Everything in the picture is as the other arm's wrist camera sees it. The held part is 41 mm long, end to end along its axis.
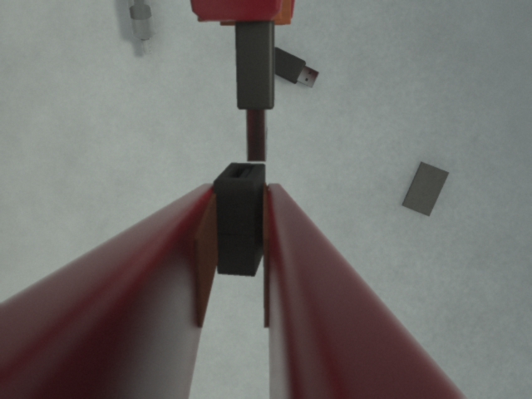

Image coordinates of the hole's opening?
(240, 170)
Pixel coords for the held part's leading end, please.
(257, 156)
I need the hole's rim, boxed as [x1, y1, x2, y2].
[224, 164, 255, 178]
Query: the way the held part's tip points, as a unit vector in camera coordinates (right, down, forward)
[0.01, 0.95, 0.31]
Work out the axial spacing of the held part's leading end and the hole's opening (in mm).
3.6
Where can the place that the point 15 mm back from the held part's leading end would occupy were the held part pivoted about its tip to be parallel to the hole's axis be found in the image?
(256, 91)
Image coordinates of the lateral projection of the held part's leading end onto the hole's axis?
(240, 156)
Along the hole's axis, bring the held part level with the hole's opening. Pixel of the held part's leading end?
(257, 170)
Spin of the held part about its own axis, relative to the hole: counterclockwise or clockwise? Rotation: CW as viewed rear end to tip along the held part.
Counterclockwise
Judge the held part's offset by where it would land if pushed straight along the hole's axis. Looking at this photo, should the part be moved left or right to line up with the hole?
It should be moved left.
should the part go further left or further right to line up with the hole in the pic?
further left
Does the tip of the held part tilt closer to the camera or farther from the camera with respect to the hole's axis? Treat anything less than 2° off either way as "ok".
ok
